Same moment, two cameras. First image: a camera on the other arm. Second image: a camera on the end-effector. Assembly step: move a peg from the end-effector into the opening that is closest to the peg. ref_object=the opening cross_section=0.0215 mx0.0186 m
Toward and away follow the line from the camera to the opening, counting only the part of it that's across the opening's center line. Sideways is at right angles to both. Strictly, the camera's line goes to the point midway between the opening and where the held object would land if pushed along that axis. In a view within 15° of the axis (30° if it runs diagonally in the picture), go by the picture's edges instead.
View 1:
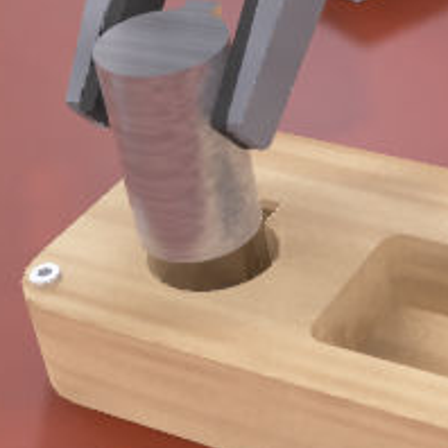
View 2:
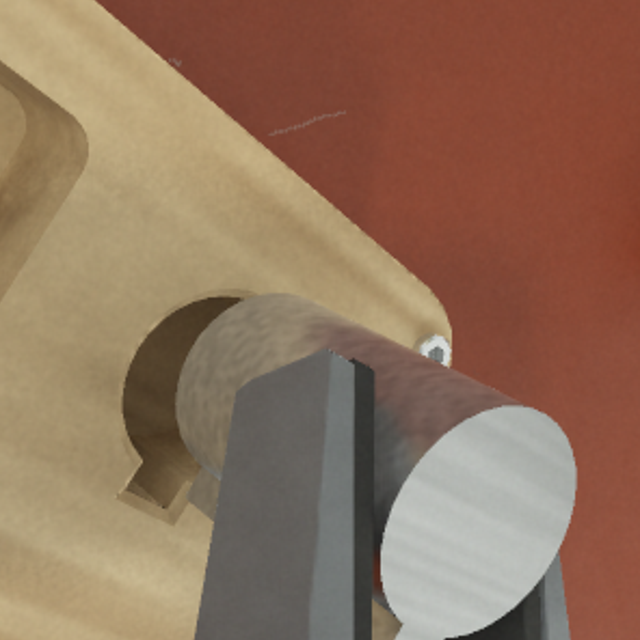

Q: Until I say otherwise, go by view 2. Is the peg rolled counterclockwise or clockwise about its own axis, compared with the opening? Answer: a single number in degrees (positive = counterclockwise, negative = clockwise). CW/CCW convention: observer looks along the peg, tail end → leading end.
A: 5

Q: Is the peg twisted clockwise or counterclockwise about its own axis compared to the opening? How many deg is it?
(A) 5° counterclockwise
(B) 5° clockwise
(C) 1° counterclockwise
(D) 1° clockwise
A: A

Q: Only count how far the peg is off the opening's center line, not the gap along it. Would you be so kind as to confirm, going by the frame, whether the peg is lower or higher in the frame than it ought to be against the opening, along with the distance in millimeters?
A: Higher, 2.8 mm

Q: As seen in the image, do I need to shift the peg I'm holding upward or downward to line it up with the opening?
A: downward

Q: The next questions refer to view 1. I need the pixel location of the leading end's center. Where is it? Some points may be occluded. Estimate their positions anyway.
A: x=200, y=223

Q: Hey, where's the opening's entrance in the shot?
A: x=216, y=247

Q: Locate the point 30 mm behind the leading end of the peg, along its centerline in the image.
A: x=161, y=44

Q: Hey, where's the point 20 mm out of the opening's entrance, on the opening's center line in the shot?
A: x=192, y=135

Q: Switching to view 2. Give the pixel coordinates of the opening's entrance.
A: x=219, y=395

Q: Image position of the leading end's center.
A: x=267, y=390

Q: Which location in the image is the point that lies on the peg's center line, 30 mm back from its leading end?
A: x=480, y=523

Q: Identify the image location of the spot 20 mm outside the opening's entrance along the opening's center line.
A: x=336, y=473

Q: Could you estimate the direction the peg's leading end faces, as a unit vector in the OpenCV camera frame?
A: [-0.60, -0.38, 0.70]

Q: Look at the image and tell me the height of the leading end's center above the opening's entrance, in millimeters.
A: 6.5 mm

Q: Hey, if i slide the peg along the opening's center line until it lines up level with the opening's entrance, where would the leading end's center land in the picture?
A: x=232, y=368

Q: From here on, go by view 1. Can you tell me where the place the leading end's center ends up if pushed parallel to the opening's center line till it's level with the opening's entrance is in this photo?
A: x=207, y=258

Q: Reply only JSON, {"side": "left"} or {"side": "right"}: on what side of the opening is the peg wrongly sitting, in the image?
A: {"side": "left"}
